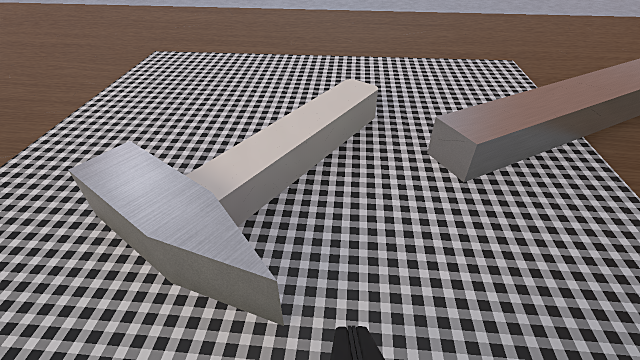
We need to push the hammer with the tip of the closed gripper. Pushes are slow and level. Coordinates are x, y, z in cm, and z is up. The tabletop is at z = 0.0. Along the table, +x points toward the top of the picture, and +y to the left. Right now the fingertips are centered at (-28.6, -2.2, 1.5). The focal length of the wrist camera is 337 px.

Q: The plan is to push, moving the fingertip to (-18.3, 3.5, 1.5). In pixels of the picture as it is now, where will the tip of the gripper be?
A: (239, 153)

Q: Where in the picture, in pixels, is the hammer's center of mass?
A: (179, 210)

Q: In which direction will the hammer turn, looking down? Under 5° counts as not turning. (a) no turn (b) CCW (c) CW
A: b
